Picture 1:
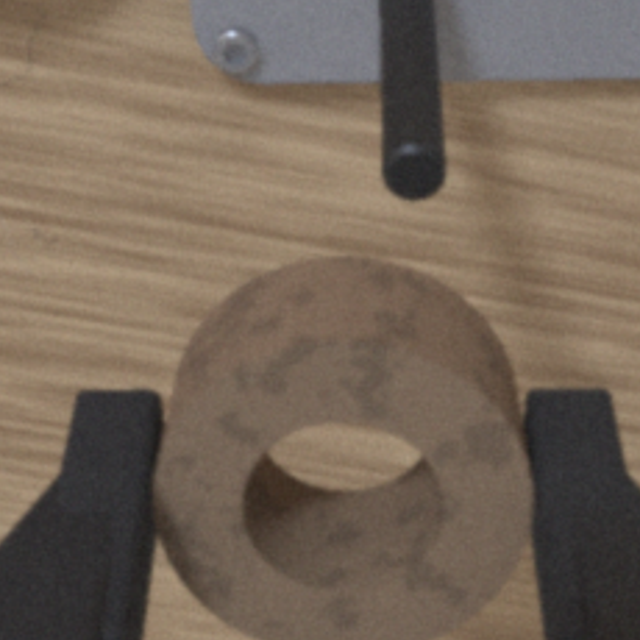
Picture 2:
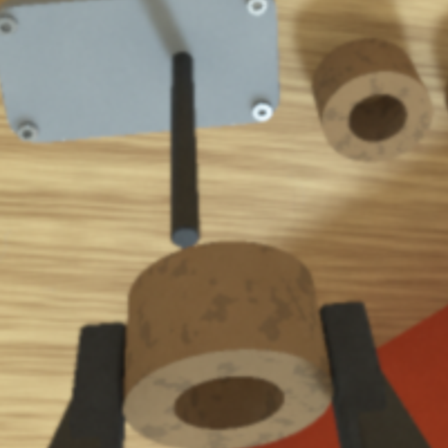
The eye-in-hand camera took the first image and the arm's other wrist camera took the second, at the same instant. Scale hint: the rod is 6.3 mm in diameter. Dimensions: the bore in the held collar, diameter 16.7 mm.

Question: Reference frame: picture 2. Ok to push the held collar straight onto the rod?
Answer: Not yet. Tilt the held collar's rear end 9° to the near side, pivoting on its leading end. Move the held collar 6 mm left and 12 mm to the far side. Then push it straight on.
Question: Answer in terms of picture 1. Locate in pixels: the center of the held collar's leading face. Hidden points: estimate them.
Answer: (345, 413)
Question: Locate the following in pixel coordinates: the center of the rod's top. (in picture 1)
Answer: (414, 176)
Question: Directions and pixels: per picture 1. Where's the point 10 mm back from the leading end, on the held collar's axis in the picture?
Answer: (344, 472)
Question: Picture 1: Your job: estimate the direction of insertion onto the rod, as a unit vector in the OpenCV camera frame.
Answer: [0.00, -0.68, 0.73]
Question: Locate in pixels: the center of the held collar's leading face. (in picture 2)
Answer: (221, 294)
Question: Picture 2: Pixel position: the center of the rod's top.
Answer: (185, 238)
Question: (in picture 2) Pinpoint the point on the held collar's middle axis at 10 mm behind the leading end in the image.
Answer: (226, 360)
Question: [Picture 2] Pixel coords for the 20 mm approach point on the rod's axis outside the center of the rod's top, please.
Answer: (186, 335)
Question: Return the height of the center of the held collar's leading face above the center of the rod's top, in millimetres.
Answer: 22
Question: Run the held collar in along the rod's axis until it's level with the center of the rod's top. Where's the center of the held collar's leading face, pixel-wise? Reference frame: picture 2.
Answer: (214, 193)
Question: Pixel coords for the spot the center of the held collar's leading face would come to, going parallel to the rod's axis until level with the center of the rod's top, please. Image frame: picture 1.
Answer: (347, 275)
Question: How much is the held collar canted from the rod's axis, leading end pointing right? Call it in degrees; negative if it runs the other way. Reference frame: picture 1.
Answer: 0
